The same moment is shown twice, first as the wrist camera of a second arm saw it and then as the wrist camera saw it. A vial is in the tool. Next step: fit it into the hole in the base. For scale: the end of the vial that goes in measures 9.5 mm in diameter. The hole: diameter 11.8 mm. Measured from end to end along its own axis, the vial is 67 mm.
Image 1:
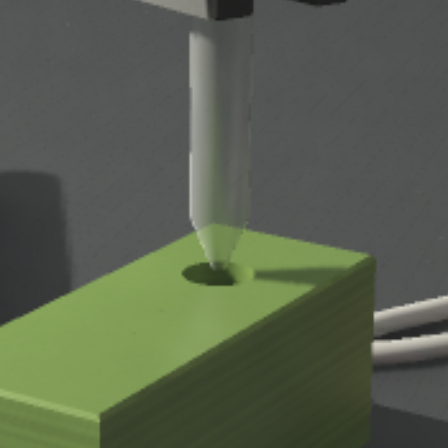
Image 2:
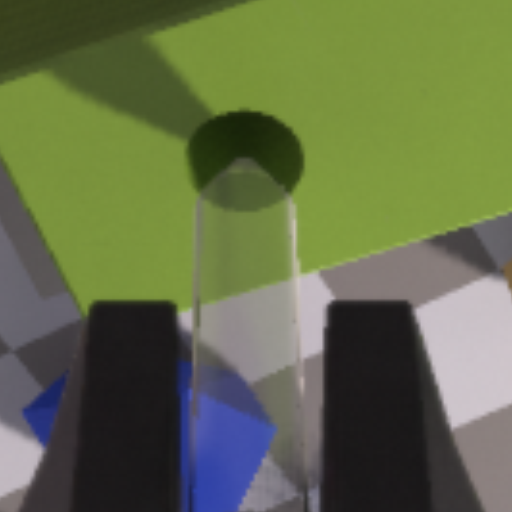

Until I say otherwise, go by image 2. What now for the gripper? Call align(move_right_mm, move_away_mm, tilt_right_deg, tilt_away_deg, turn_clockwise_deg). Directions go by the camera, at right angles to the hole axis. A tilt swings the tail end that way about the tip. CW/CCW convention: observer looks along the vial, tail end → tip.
align(0.0, 0.1, 0, 1, 0)
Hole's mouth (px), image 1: [218, 273]
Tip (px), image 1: [218, 266]
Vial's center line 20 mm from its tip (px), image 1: [220, 147]
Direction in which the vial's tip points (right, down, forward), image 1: [-0.04, 0.91, 0.41]
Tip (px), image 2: [244, 167]
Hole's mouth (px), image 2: [244, 161]
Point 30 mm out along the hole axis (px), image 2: [244, 347]
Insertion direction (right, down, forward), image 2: [0.00, -0.59, 0.80]
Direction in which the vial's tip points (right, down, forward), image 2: [-0.01, -0.57, 0.82]
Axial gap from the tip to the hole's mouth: 1 mm
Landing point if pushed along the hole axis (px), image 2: [244, 160]
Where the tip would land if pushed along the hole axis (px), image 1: [218, 273]
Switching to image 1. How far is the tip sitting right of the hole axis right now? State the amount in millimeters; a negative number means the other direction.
0
